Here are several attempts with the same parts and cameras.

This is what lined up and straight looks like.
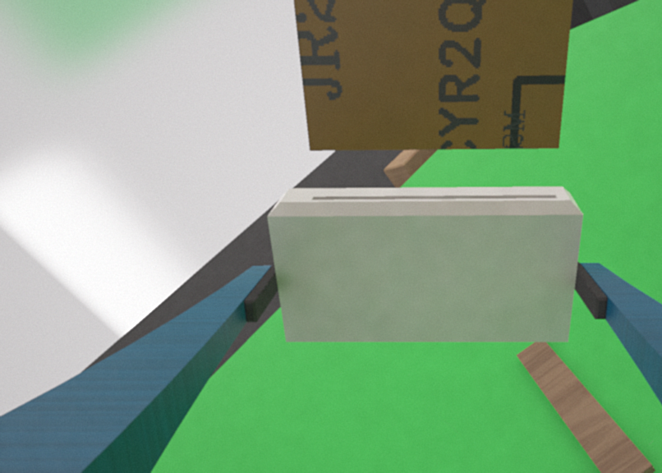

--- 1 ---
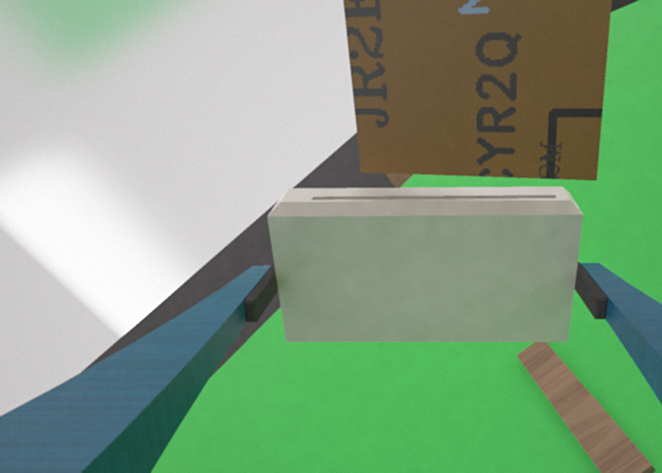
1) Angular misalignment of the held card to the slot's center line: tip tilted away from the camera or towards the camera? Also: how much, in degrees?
towards, 1°
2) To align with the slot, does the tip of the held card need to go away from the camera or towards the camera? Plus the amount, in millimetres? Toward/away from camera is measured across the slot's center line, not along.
towards, 3.3 mm
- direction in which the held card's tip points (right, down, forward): [0.05, 0.91, 0.41]

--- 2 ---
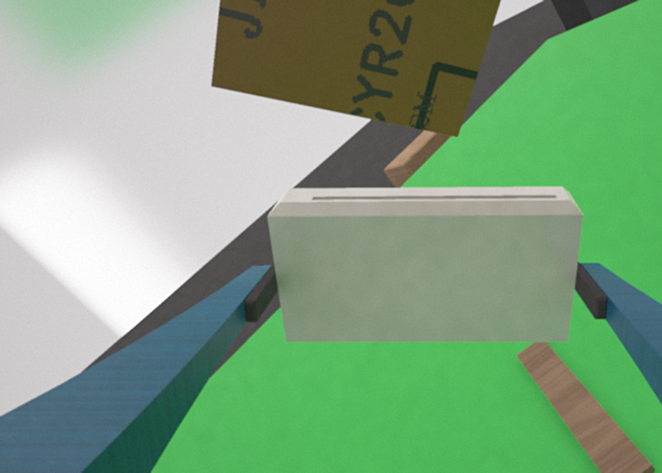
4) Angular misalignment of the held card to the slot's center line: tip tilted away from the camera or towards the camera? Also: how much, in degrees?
away, 3°
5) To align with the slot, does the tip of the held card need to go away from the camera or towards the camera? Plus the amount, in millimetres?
towards, 4.4 mm
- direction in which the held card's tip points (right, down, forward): [-0.27, 0.86, 0.44]

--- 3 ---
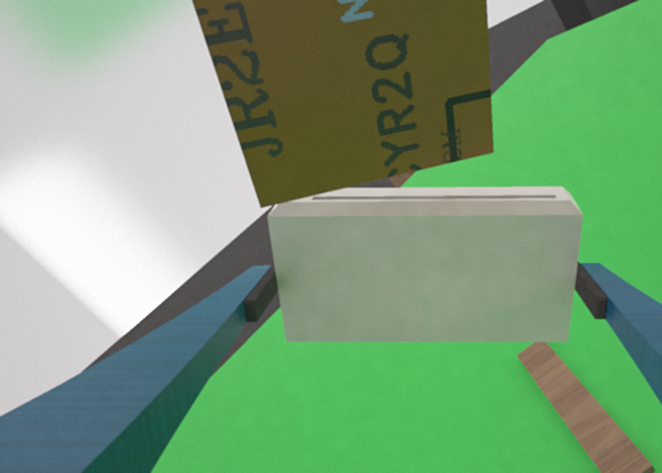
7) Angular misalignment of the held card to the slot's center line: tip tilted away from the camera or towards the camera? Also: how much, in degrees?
away, 9°
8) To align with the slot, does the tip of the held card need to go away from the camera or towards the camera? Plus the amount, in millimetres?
towards, 1.5 mm
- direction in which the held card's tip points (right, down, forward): [0.12, 0.82, 0.56]
